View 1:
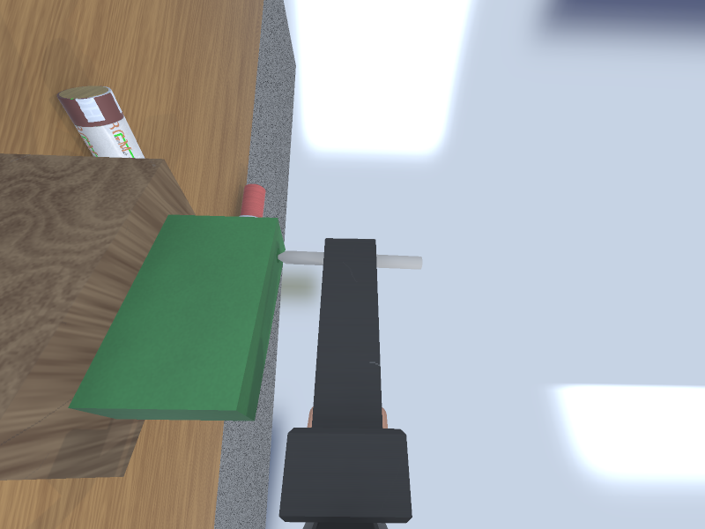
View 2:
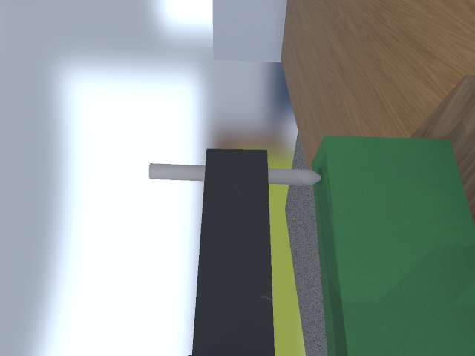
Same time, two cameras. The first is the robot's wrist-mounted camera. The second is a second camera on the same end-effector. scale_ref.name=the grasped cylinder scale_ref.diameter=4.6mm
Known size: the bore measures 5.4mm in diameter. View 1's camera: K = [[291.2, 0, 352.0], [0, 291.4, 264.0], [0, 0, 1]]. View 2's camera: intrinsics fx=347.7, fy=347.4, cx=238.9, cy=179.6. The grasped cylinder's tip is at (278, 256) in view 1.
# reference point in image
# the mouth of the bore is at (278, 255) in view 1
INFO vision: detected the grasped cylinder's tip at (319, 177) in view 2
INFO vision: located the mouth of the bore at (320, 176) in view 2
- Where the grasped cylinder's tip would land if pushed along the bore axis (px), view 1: (278, 256)
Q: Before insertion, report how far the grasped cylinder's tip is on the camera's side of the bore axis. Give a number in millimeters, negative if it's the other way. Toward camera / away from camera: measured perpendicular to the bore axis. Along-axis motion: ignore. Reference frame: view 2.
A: 0.3
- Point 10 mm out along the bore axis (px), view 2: (286, 175)
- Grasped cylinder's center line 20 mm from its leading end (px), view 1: (336, 259)
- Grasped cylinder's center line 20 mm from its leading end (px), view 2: (252, 175)
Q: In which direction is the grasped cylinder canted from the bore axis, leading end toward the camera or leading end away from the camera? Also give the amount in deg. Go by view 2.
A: 1 degree away
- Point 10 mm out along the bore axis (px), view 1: (307, 256)
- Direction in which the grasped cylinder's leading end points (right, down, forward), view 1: [-1.00, -0.04, -0.05]
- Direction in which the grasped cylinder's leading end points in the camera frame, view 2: [1.00, 0.04, 0.05]
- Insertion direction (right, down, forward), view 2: [1.00, 0.02, 0.02]
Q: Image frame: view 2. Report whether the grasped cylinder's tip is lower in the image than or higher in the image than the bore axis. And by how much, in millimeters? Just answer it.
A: 0.5 mm lower
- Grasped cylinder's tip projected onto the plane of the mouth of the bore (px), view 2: (320, 177)
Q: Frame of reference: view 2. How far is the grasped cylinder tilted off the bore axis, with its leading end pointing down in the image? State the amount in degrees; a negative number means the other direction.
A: 1
